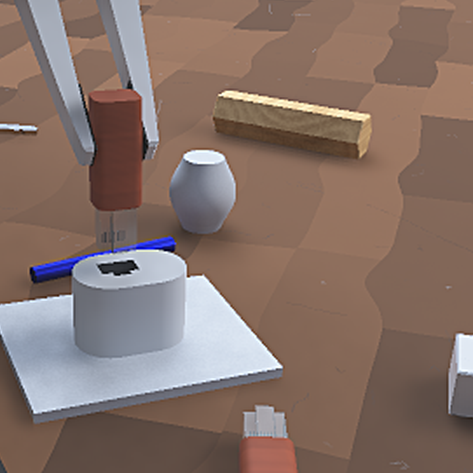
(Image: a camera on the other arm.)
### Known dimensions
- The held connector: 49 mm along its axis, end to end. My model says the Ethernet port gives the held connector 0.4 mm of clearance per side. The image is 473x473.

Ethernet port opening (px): [117, 266]
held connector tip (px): [116, 247]
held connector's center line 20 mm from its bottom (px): [115, 188]
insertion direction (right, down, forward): [-0.04, 0.87, 0.48]
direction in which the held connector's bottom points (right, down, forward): [-0.03, 0.88, 0.48]
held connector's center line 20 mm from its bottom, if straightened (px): [115, 188]
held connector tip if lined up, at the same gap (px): [117, 247]
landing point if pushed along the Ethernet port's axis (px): [116, 266]
